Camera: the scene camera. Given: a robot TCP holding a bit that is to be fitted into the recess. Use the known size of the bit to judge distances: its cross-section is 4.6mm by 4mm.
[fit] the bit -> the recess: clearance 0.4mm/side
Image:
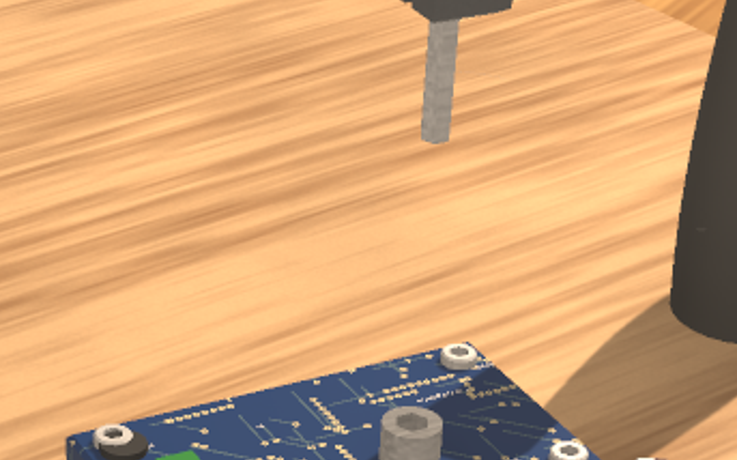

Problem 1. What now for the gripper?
It's lined up and straight, so push it straight in.

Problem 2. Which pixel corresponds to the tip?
x=434, y=138

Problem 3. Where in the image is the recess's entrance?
x=412, y=422

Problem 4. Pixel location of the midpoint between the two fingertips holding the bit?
x=443, y=3

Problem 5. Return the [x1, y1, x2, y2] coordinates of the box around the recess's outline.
[396, 413, 427, 431]

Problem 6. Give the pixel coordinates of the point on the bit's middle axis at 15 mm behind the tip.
x=442, y=37

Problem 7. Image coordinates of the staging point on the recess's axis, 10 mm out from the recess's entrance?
x=416, y=365

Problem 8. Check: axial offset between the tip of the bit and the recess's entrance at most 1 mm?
no

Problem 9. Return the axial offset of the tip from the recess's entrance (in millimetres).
46.9 mm

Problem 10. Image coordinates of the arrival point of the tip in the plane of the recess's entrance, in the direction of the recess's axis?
x=411, y=422

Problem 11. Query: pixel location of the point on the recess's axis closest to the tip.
x=435, y=138
